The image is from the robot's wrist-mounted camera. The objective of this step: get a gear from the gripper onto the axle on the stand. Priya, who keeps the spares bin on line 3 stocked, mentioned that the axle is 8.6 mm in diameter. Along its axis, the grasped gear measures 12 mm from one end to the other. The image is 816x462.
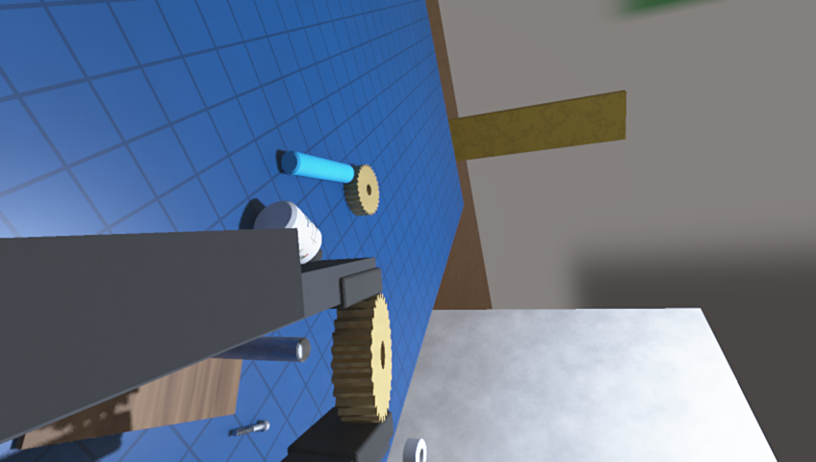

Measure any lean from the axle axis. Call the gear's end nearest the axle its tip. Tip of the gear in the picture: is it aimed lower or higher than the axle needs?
lower
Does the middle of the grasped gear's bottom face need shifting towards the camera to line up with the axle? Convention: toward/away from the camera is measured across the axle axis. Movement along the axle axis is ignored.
yes
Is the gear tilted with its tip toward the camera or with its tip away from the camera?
It's tilted 14° with its tip toward the camera.
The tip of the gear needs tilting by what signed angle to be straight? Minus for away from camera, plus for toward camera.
-14°
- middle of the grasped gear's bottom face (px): [348, 356]
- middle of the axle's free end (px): [304, 349]
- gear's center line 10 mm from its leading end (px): [376, 355]
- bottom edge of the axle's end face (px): [303, 360]
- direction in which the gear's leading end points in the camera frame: [-0.99, 0.06, 0.09]
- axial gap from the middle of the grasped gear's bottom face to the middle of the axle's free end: 16.7 mm
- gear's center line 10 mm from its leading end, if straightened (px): [374, 357]
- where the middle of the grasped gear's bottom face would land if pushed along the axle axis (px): [306, 354]
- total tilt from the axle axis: 14 deg
